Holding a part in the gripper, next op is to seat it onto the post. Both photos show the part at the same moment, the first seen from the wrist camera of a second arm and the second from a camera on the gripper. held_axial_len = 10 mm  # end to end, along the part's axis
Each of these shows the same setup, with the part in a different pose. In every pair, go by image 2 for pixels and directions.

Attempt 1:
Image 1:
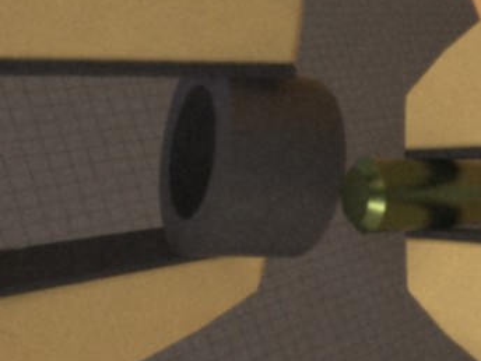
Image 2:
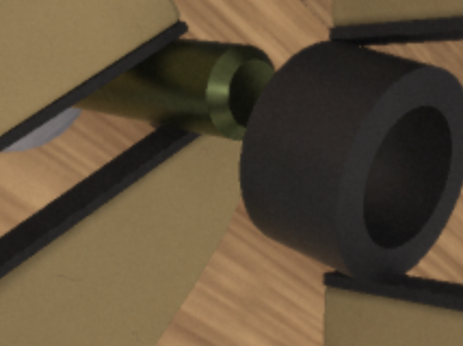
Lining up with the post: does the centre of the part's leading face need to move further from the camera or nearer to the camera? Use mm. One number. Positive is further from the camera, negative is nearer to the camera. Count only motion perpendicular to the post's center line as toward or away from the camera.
-0.8

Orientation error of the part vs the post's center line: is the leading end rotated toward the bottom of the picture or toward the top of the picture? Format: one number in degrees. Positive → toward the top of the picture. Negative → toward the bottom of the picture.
7
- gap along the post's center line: 7.5 mm

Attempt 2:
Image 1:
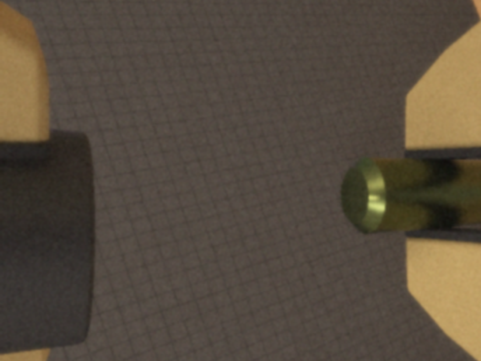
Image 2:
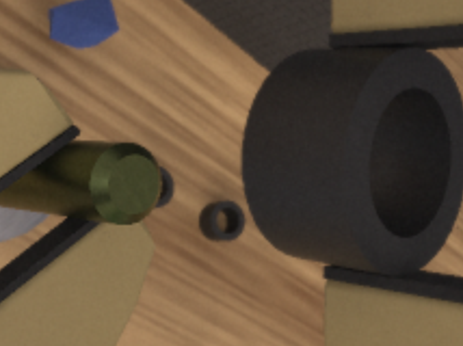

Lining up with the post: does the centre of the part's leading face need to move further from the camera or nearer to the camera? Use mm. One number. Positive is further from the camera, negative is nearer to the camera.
0.0

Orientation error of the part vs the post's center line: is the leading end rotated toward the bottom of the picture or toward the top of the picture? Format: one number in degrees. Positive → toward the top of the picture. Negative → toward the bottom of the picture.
2
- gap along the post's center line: 25.1 mm
